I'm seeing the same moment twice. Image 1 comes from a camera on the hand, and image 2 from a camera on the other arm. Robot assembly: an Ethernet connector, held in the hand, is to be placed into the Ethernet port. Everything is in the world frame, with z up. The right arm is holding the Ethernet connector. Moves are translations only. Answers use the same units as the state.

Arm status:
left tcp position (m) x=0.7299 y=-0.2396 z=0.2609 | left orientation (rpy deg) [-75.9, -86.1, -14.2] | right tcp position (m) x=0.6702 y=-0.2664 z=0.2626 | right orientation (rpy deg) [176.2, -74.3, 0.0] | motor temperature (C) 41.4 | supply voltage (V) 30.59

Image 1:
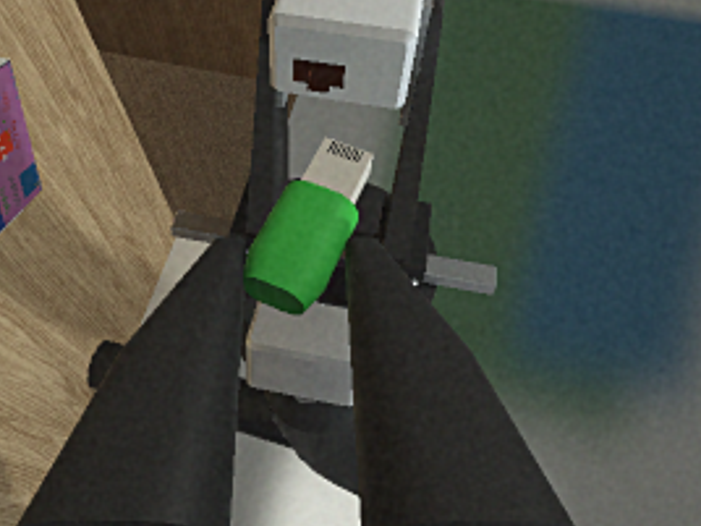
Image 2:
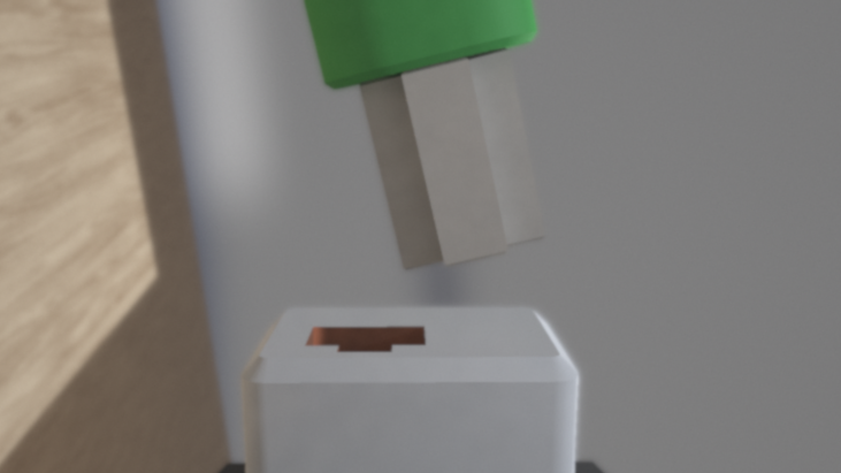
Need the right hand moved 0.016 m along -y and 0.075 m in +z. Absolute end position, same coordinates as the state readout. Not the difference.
x=0.6702 y=-0.2824 z=0.3376
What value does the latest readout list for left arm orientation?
[-75.9, -86.1, -14.2]
